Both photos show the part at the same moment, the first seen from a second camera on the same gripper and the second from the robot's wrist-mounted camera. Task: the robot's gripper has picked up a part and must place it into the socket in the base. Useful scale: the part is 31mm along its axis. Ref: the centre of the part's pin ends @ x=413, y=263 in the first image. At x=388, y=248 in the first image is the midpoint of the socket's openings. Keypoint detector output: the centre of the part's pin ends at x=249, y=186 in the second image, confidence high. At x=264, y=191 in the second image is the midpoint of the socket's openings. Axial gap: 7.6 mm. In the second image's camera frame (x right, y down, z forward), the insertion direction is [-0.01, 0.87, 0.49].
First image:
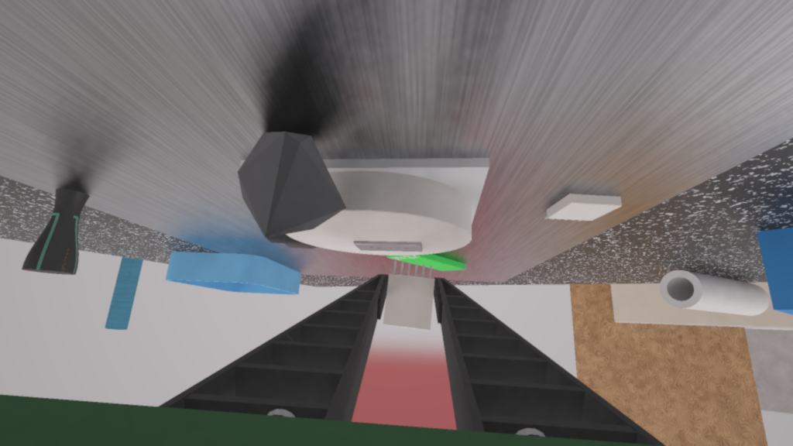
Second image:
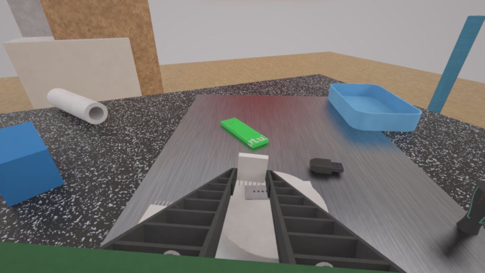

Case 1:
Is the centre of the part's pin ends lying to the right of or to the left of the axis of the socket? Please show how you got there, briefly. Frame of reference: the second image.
Tip at x=249, y=186, socket at x=264, y=191
Gap along the axis ≈ 7.6 mm
Pushed straight in, it lands at x=249, y=193
Its miss has a component of 15.0 px to the left
Scale that way ≈ 1.2 px/mm
Offset = 15.0 / 1.2 = 12.5 mm
Final answer: Left
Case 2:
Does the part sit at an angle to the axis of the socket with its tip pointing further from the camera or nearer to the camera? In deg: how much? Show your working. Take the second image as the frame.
If it were straight, the part would be seen about 48° from end-on
It's seen about 47° from end-on
Its back end leans 48 - 47 = 1° nearer to the camera, so its tip points further from the camera
Final answer: 1° further
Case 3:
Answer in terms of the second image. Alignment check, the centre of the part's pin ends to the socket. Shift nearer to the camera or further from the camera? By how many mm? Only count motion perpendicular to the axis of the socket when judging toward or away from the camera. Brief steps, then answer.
The second image: tip at x=249, y=186, socket at x=264, y=191
The first image: tip at x=413, y=263, socket at x=388, y=248
Let g be the gap along the axis, d the offset away from the second image's camera, and s the offset to the right in the second image
s ≈ -12.5 mm
In the second image it looks 2.7 mm out along the axis: 0.73 g + 0.68 d + 0.03 s = 2.7
In the first image it looks 6.7 mm out along the axis: 0.98 g + 0.2 d + 0.01 s = 6.7
Solving: g = 7.7 mm, d = -3.8 mm
Final answer: 3.8 mm further
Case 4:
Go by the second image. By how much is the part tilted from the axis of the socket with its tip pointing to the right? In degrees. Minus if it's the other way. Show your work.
Tip at x=249, y=186
30 mm back along its center line: x=253, y=156
If it were straight, that would be at x=250, y=155
The difference has a component of 2.9 px to the right
At about 1.34 px/mm, that's 2.9 / 1.34 = 2.2 mm
Its back end leans asin(2.2 / 30) = 4° that way, so its tip points to the left
Final answer: -4
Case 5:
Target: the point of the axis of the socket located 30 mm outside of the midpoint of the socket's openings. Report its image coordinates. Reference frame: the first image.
x=385, y=309
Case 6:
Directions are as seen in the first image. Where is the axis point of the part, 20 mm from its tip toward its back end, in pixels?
x=408, y=304
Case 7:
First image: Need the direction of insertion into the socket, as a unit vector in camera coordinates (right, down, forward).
[0.05, -0.96, 0.26]
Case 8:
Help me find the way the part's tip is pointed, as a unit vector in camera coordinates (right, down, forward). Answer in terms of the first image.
[0.12, -0.95, 0.28]
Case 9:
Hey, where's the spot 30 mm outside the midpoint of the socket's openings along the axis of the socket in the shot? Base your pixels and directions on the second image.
x=266, y=162
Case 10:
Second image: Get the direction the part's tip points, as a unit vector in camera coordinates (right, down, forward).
[-0.07, 0.86, 0.51]
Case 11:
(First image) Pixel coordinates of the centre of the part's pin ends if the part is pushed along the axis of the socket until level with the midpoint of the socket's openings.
x=413, y=247
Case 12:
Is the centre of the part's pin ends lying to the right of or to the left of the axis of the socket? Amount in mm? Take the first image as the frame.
12.5 mm right
